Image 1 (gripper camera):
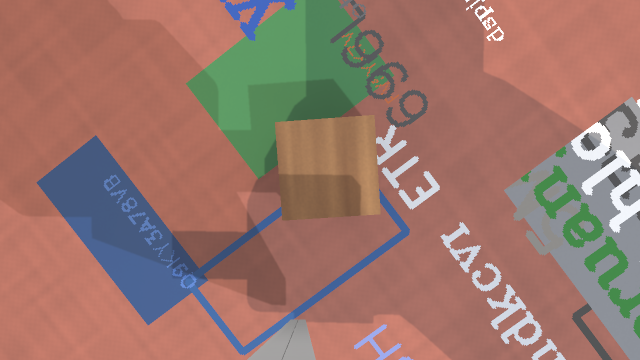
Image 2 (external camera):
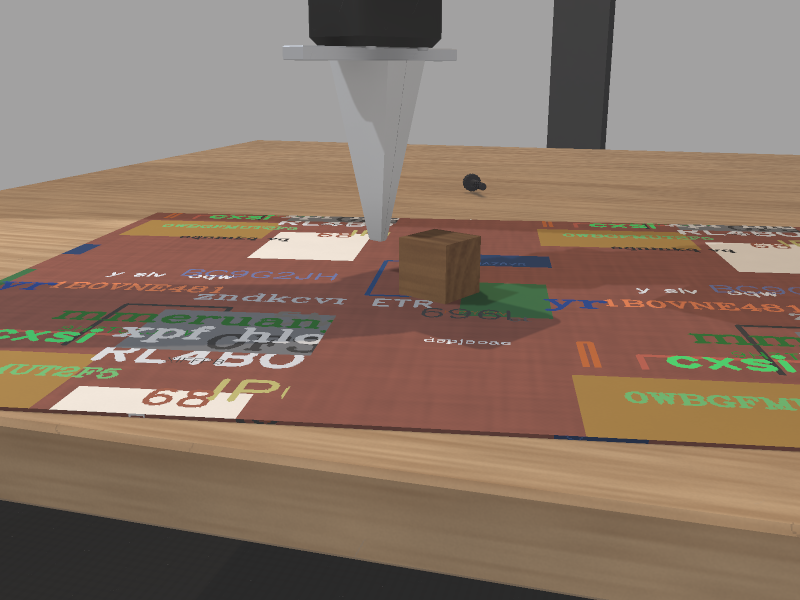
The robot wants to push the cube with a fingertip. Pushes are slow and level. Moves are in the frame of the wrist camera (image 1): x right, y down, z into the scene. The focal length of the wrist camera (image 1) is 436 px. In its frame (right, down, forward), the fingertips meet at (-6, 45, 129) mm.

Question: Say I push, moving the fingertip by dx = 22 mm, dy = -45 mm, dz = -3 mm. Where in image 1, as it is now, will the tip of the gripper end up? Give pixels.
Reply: (374, 180)

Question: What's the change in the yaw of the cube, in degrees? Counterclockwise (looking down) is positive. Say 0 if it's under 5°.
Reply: 38
